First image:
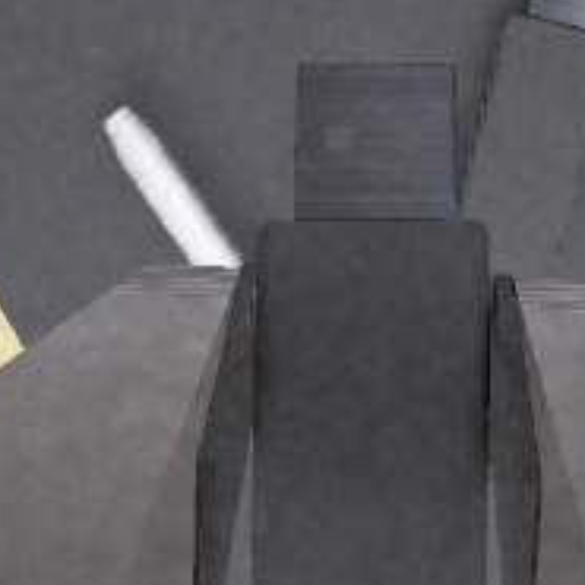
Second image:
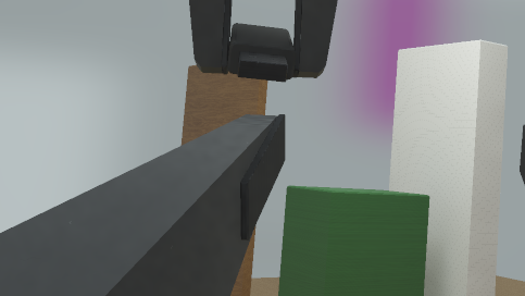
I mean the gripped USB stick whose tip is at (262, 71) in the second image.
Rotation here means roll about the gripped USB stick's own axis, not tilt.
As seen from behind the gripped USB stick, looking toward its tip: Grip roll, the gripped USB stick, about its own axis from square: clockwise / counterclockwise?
counterclockwise
